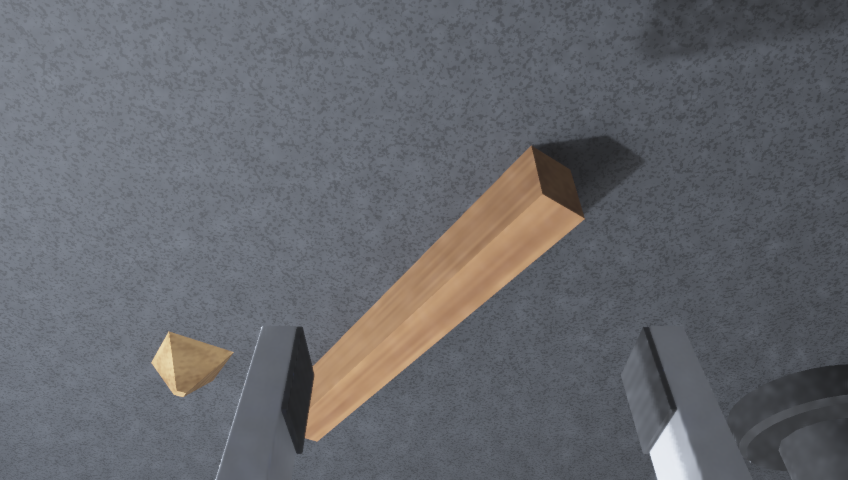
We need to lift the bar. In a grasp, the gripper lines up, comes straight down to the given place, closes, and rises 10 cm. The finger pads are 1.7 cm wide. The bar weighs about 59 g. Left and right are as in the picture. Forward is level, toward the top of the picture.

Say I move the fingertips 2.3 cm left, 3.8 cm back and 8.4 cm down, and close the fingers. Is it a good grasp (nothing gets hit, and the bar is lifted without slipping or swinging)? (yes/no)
no
